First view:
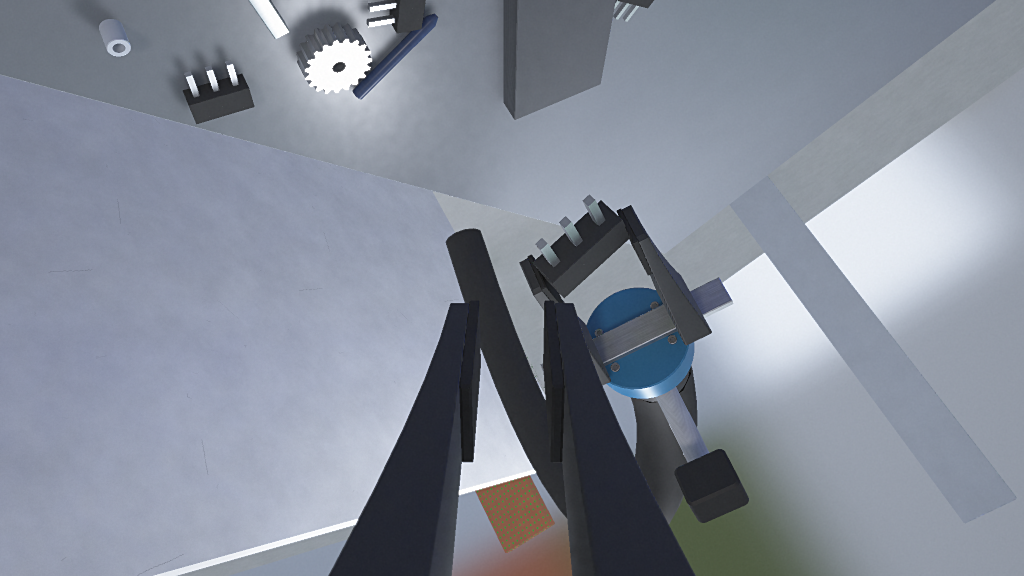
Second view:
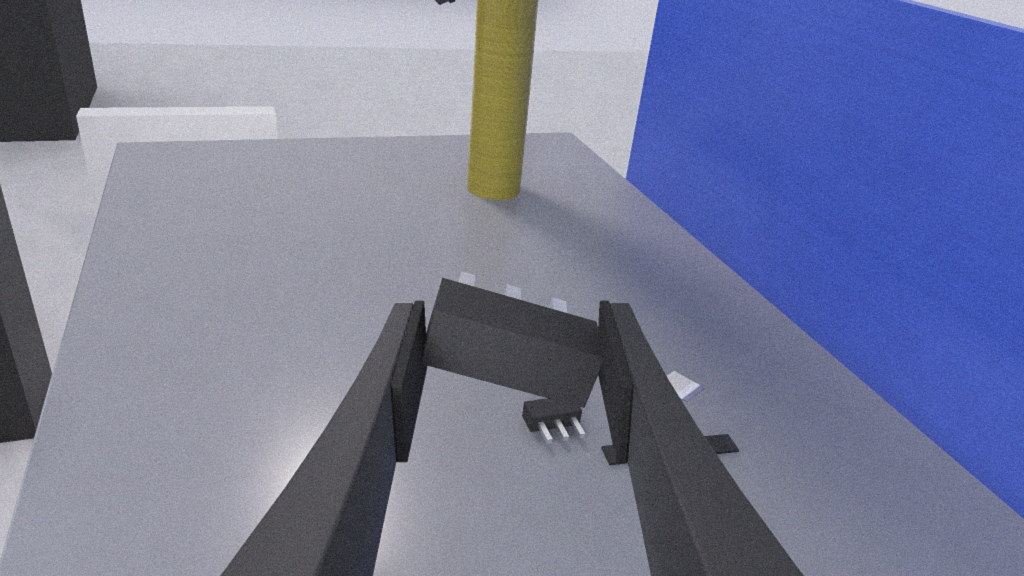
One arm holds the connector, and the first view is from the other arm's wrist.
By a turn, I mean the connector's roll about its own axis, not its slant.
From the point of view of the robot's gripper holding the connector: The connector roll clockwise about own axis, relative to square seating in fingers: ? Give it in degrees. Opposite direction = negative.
17
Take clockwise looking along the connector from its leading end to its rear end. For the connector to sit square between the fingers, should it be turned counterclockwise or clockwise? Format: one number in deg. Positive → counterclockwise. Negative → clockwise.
-17
